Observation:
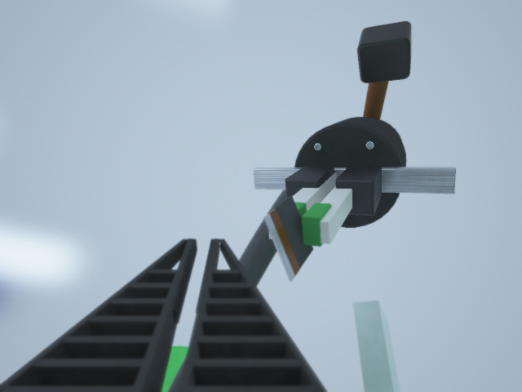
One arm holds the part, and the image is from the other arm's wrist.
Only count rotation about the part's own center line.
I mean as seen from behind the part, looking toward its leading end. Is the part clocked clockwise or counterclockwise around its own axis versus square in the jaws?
Clockwise
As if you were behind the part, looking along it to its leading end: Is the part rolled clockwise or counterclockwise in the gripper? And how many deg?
Clockwise, 19°
